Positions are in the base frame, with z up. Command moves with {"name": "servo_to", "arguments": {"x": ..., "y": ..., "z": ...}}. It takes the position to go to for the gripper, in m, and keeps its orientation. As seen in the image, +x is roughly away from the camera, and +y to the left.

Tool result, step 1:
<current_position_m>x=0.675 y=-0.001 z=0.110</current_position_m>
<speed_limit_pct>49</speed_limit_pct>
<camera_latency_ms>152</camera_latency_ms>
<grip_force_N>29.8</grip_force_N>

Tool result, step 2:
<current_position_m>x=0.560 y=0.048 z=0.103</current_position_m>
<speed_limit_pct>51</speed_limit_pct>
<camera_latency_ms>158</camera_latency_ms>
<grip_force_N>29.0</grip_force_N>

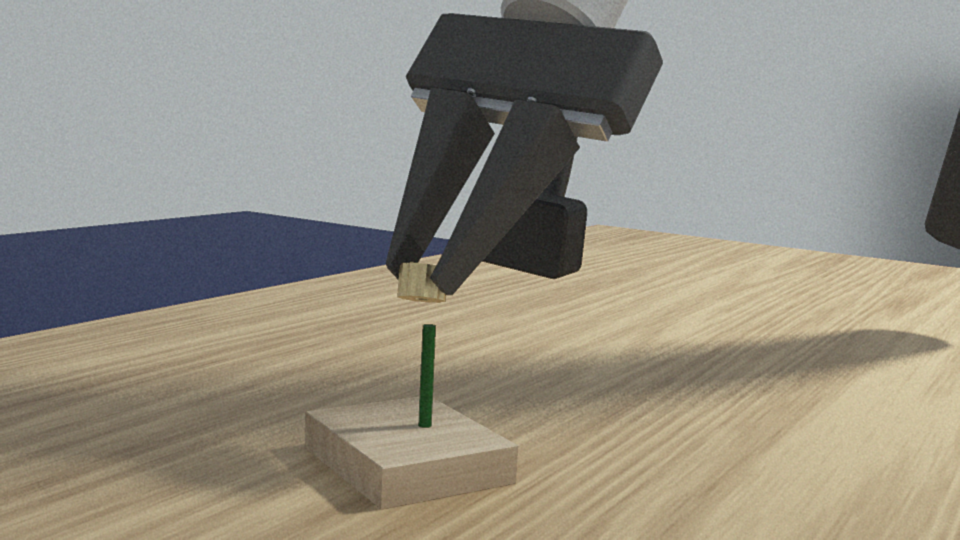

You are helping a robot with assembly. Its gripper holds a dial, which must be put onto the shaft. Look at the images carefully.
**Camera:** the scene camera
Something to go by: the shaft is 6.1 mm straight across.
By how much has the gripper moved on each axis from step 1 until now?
x=-0.115 y=0.049 z=-0.007
